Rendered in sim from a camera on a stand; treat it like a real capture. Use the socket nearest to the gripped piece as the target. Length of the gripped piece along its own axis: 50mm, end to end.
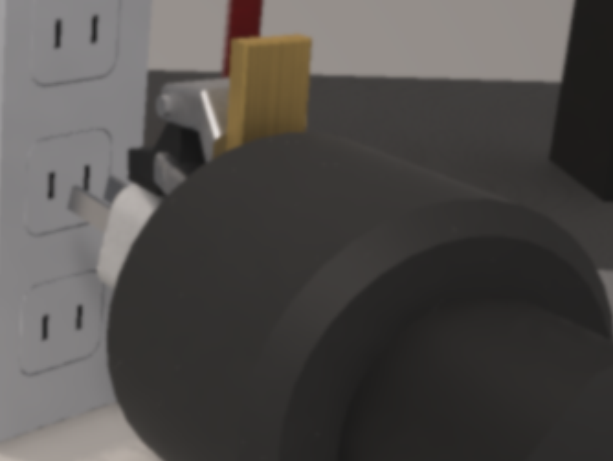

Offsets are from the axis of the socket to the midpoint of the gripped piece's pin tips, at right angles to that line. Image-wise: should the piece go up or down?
Up
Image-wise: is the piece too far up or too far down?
Too far down
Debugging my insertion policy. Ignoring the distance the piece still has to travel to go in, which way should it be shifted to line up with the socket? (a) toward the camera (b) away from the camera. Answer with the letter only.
b
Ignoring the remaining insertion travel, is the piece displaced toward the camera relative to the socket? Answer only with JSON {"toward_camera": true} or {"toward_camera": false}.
{"toward_camera": true}
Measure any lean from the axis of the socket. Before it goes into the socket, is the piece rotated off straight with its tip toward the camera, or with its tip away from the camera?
It's rotated with its tip toward the camera.
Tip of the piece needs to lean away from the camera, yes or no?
Yes
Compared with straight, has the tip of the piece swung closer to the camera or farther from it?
closer
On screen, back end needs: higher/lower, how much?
Higher, 14°
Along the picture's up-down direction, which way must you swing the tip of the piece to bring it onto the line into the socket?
Downward
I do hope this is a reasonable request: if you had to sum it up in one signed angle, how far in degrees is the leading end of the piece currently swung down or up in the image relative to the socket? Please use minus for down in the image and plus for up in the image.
+14°
